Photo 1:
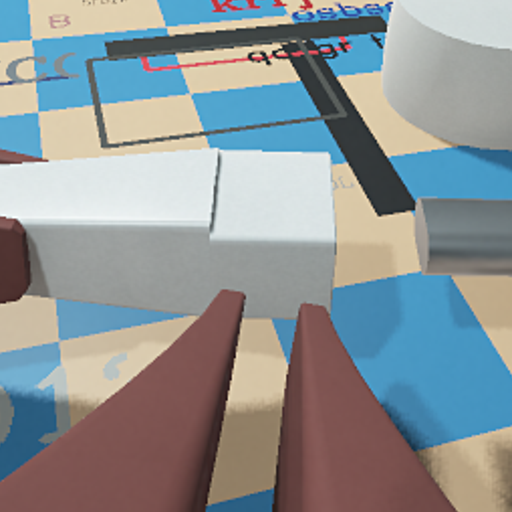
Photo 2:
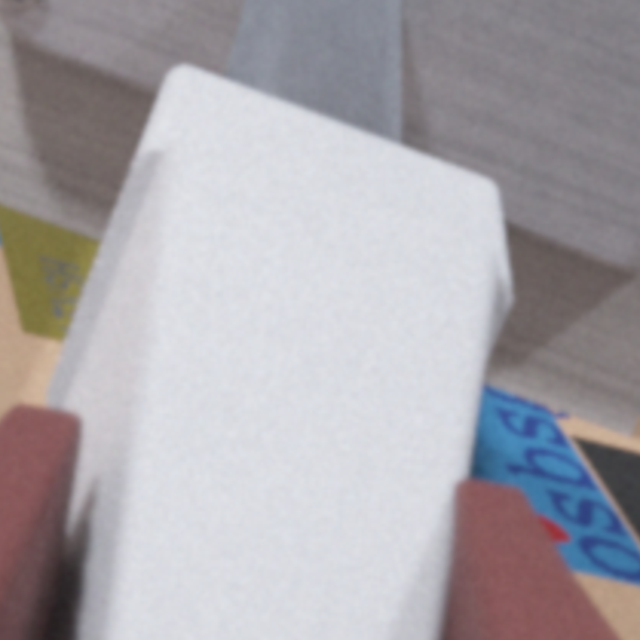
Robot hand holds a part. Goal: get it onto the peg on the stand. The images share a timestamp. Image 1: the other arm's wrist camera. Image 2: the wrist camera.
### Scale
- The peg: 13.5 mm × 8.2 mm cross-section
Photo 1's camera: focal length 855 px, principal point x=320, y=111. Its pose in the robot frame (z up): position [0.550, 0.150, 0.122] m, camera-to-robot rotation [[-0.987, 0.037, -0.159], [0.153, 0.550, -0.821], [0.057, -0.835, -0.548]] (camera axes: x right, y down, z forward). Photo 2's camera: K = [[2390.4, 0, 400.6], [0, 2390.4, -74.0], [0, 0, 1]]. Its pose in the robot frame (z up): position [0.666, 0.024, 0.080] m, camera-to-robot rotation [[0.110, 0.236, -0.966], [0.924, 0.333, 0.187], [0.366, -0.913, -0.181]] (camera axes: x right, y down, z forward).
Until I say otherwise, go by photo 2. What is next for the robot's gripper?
It's lined up and straight, so push it straight on.
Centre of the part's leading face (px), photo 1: x=330, y=233
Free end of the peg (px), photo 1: x=421, y=235
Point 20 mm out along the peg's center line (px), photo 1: x=292, y=233
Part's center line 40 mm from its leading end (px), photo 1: x=67, y=228
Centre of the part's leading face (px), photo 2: x=292, y=240
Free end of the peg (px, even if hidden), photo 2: x=301, y=172
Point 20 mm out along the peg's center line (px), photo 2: x=287, y=273
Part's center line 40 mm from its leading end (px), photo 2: x=252, y=529
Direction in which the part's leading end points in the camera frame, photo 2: [0.00, -0.19, 0.98]
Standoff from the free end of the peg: 0.0142 m
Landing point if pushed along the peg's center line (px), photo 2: x=301, y=172
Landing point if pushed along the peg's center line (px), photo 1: x=421, y=235
